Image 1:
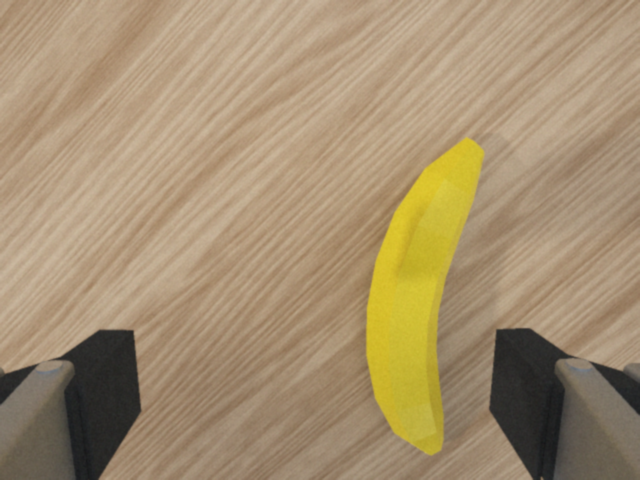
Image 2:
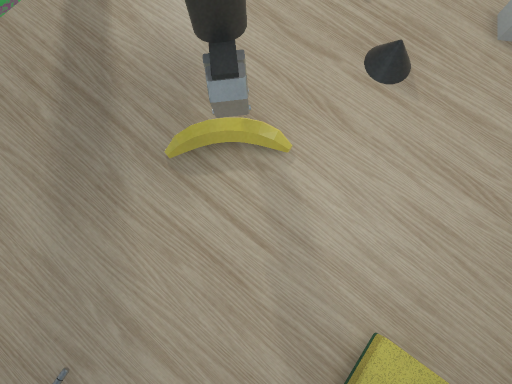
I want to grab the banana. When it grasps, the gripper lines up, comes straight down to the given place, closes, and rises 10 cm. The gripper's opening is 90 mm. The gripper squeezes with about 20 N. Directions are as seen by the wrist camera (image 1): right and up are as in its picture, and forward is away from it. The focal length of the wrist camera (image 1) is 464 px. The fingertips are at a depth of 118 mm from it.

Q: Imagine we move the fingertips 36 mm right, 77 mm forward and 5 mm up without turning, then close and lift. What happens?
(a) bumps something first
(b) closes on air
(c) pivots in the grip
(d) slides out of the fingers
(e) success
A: e

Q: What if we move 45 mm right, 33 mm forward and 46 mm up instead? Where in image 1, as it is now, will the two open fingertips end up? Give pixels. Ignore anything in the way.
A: [315, 201] and [590, 201]

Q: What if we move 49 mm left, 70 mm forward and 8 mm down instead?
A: [83, 343] and [306, 342]
